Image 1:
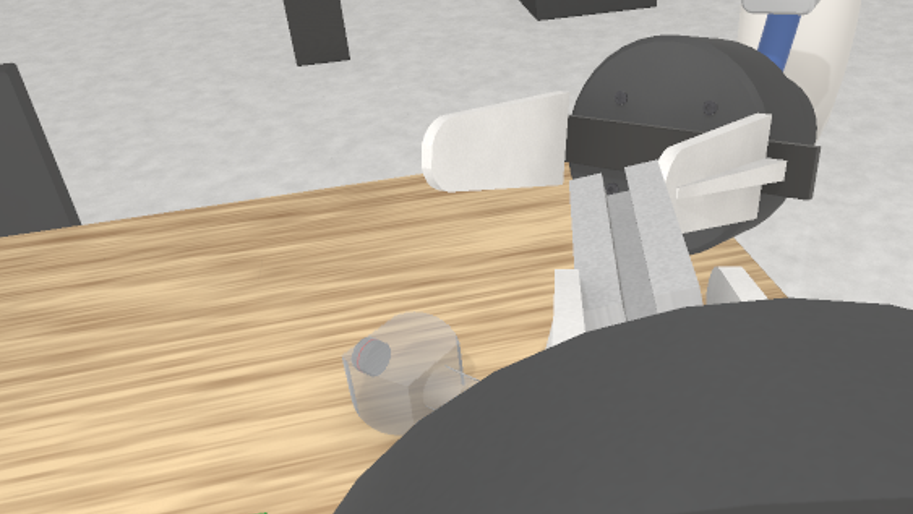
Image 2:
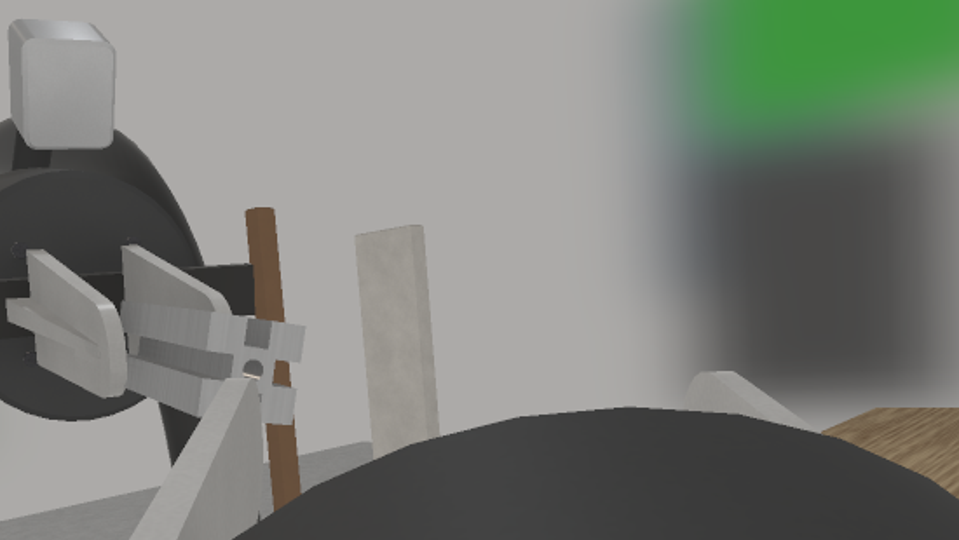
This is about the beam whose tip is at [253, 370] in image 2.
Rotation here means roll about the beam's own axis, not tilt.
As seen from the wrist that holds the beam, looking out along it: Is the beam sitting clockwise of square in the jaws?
no

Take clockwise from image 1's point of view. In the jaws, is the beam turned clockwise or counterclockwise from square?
counterclockwise
